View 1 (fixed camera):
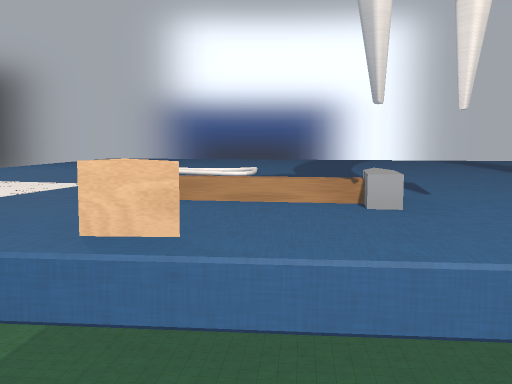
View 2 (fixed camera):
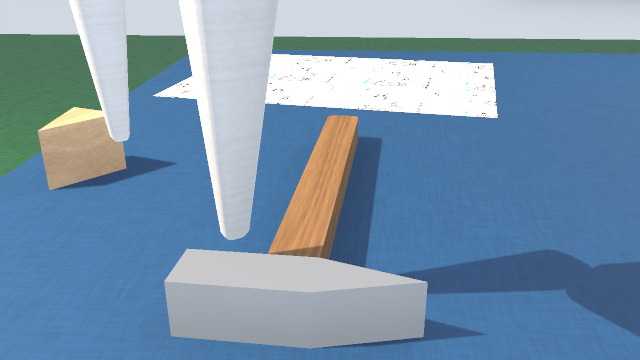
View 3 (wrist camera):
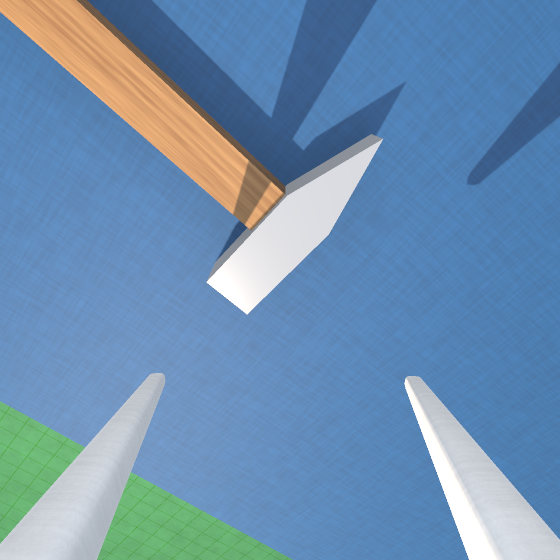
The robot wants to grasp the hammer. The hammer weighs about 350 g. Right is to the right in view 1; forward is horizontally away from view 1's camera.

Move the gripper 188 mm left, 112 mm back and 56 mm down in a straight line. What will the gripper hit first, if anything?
The triangular block
